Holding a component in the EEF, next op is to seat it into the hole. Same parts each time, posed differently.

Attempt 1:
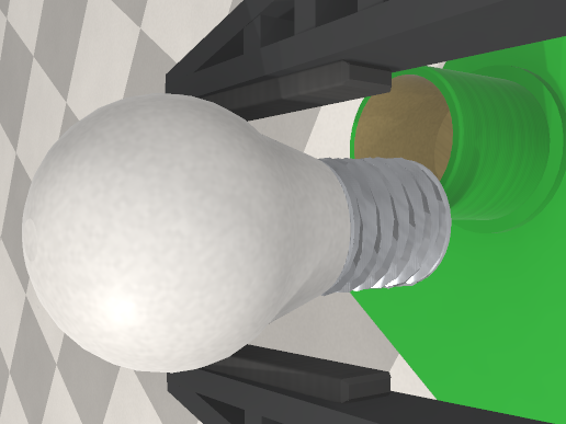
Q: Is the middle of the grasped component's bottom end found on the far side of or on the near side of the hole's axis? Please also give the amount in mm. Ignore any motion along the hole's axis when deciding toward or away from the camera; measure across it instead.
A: 4.7 mm to the near side

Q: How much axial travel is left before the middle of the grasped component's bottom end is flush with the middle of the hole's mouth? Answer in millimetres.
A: 2.8 mm

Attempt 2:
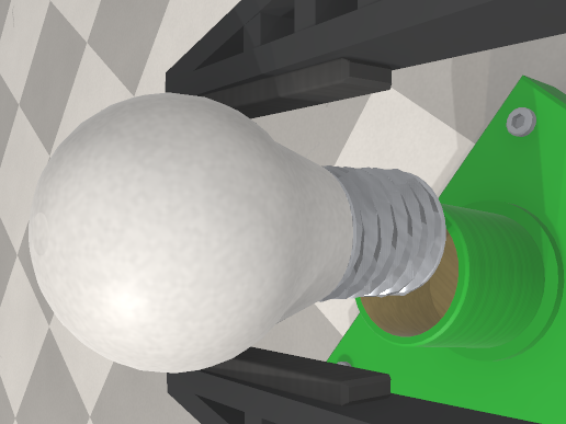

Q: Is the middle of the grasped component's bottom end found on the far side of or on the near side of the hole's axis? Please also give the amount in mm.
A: 3.0 mm to the near side

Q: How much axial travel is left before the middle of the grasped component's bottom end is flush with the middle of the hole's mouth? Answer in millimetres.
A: 5.8 mm

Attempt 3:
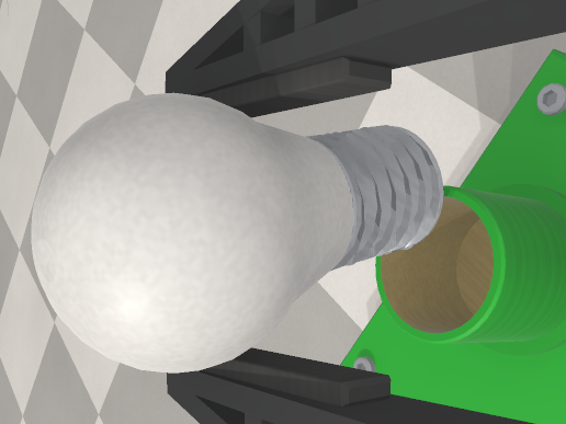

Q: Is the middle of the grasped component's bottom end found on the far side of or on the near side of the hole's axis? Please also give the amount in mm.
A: 4.8 mm to the far side

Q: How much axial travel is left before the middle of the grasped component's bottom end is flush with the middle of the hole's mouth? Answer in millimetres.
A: 3.9 mm

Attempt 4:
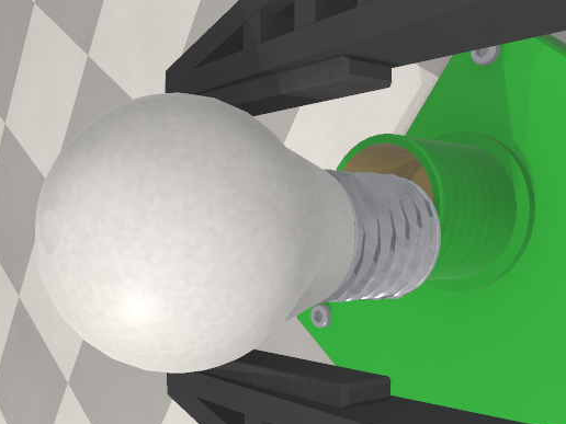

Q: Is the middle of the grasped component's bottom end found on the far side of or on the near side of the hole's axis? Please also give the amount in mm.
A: 4.2 mm to the near side

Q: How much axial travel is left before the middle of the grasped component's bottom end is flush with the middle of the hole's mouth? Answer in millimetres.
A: 2.2 mm

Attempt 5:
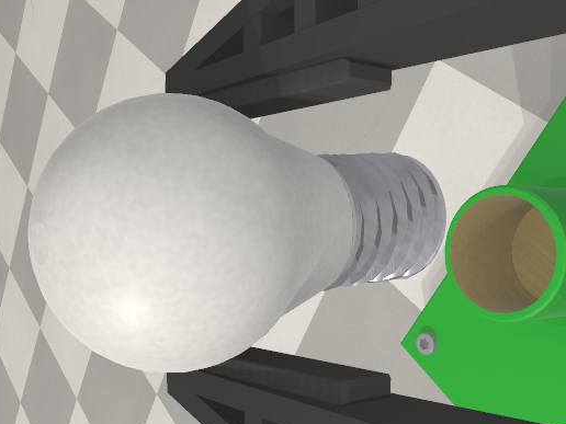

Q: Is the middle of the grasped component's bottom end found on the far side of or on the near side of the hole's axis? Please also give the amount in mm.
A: 0.7 mm to the near side

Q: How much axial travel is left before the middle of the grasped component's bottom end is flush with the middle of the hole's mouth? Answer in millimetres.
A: 23.6 mm

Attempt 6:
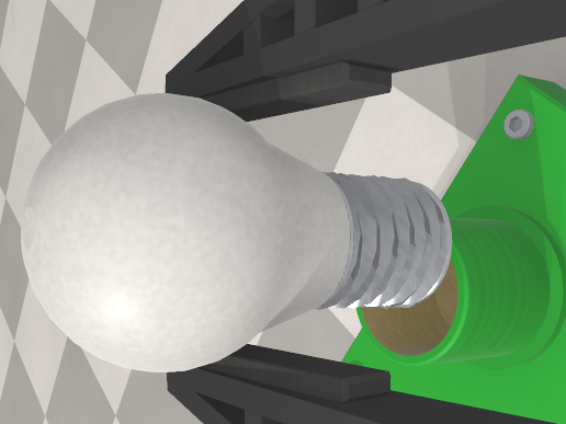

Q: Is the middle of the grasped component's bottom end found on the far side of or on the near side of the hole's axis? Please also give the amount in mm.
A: 4.8 mm to the near side

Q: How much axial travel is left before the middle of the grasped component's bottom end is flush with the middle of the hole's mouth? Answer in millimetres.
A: 4.9 mm

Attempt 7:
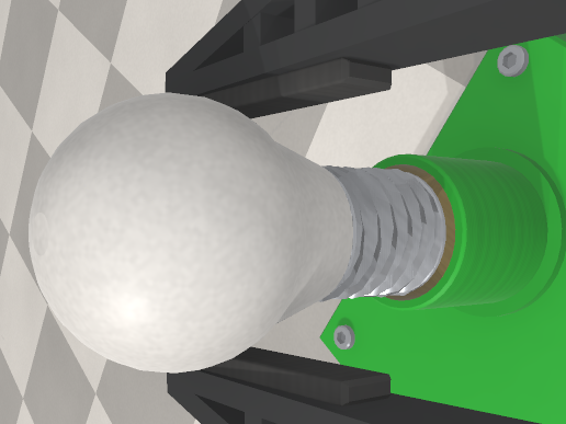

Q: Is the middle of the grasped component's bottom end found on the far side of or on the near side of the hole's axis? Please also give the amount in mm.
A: 0.0 mm

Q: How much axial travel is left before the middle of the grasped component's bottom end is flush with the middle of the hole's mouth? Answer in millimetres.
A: 0.2 mm

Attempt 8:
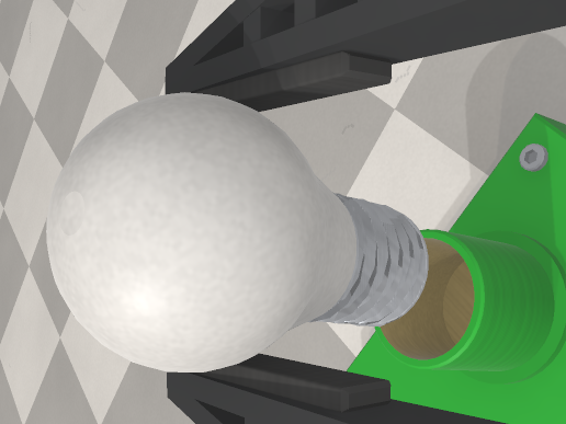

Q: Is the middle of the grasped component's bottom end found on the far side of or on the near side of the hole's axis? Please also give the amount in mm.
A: 1.1 mm to the near side

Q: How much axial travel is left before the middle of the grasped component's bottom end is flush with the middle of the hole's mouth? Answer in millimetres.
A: 11.6 mm
